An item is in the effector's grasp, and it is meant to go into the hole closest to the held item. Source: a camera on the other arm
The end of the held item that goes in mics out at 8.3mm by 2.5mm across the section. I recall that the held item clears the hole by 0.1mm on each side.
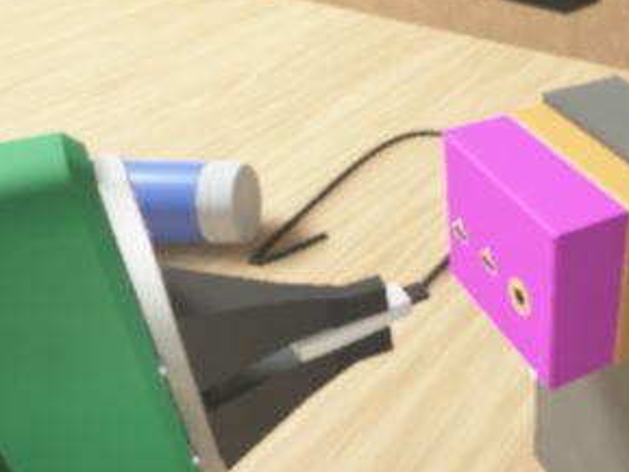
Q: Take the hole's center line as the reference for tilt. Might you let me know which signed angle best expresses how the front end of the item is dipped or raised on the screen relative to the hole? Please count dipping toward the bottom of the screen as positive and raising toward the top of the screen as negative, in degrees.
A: -4.0°

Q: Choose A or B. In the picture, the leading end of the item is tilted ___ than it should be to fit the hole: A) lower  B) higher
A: B

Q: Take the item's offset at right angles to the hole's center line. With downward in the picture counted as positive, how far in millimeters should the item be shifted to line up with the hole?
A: -1.2 mm

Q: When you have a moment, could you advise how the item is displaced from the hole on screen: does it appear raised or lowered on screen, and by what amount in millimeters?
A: Lowered, 1.2 mm

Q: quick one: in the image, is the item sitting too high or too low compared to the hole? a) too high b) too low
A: b

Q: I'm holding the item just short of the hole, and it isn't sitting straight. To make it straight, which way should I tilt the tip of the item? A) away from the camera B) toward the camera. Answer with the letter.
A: B

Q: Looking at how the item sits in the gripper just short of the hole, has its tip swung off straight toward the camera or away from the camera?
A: Its tip has swung 4.3° away from the camera.

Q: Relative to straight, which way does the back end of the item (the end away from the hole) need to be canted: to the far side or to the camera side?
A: Far side
